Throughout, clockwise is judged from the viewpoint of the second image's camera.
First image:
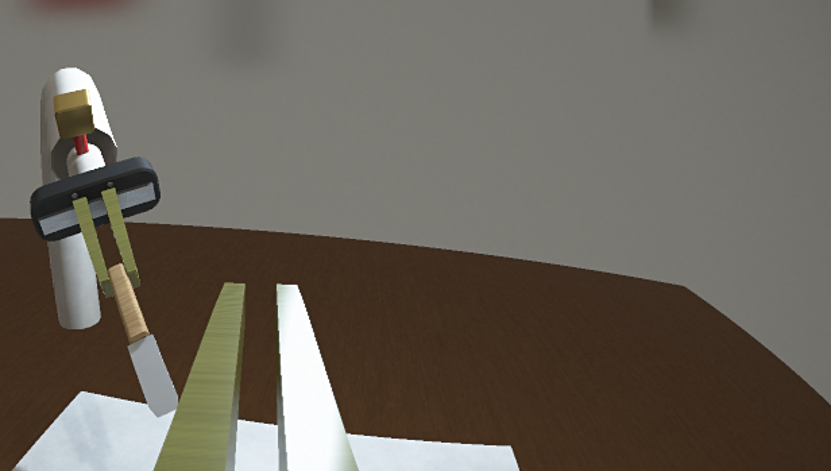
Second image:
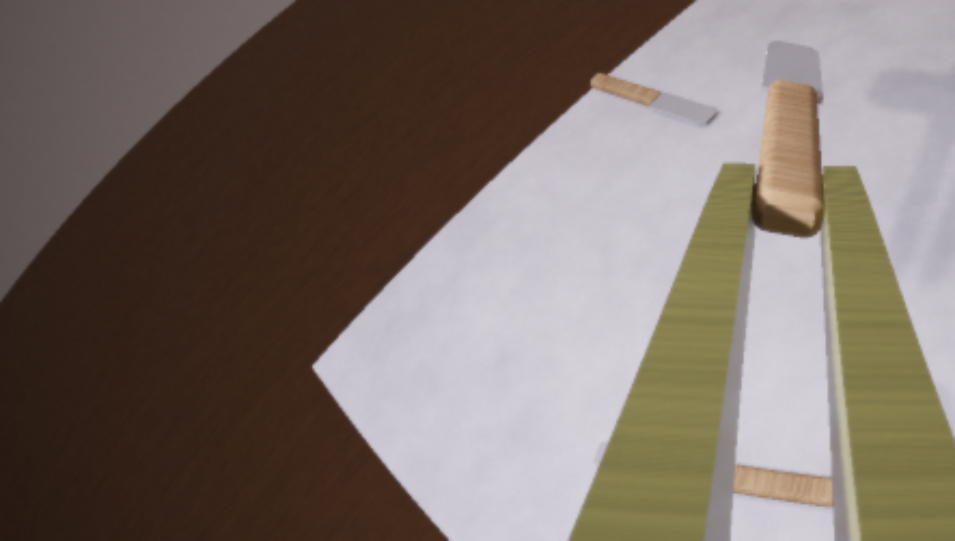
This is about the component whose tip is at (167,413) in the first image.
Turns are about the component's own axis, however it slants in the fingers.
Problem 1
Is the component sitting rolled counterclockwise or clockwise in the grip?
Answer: clockwise

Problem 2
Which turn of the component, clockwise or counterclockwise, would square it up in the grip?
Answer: counterclockwise
